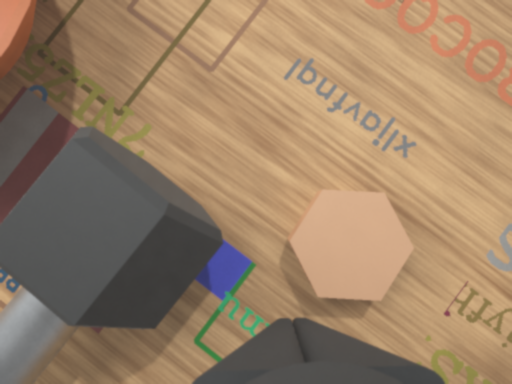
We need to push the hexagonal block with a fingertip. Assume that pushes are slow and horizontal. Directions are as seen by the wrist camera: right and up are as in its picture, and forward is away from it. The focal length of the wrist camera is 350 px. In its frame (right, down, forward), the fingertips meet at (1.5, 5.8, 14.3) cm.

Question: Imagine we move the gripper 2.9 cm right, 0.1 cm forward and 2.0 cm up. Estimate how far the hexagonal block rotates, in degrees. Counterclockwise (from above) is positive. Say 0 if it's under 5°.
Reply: 25

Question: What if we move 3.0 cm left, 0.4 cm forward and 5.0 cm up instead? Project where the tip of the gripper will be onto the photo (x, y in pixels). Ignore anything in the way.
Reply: (219, 212)

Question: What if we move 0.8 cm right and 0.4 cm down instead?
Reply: (311, 346)

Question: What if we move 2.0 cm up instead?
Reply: (292, 286)

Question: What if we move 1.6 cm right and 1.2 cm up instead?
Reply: (332, 306)
